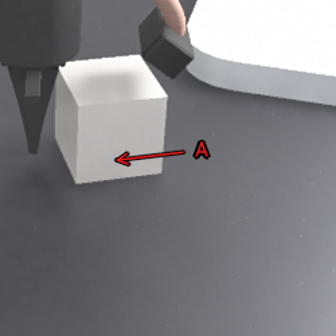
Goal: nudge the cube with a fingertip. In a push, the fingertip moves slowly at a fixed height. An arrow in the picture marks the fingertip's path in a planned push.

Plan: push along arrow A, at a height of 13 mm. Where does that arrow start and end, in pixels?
From (183, 152) to (117, 160)

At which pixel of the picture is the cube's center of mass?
(108, 117)

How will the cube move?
It slides, and turns clockwise by about 40° (seen from above).
